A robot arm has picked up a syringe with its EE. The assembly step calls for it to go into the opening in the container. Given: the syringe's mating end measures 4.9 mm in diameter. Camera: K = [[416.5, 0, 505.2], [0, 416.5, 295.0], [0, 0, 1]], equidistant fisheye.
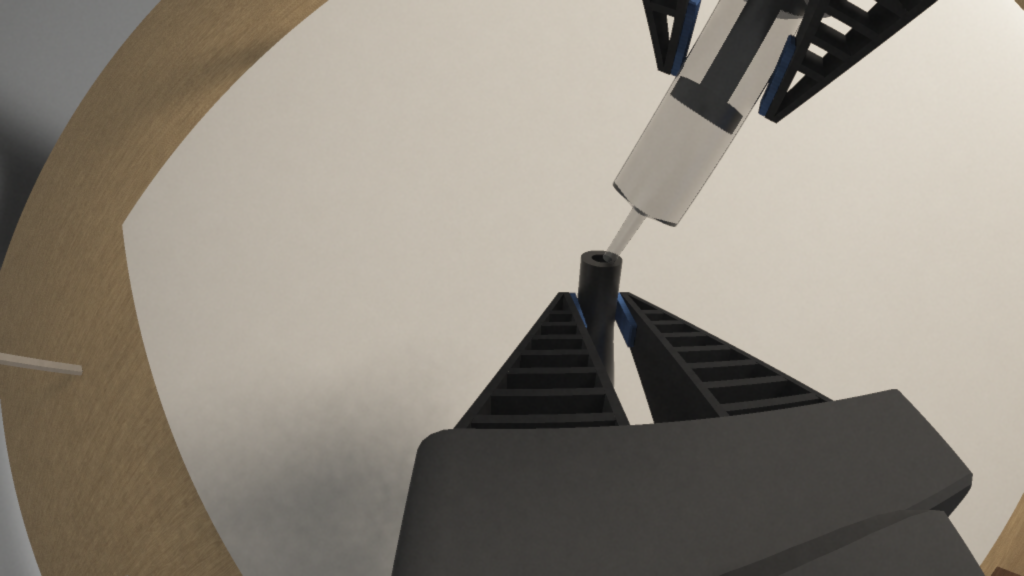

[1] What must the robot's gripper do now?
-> Swing the syringe's rear end 26° to the left, pivoting on its tip. Move the syringe 2.1 mm to the left and 2.9 mm further from the camera. Then push it straight in.

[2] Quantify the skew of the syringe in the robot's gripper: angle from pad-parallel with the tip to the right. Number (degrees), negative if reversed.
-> -9
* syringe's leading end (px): [608, 259]
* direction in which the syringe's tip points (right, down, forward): [-0.42, 0.74, 0.53]
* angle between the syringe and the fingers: 37°
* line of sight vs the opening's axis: 67°

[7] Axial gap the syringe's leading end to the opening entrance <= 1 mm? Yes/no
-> yes
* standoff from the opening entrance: 0.9 mm
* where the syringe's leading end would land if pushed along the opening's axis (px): [607, 262]
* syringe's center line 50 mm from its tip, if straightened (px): [620, 93]
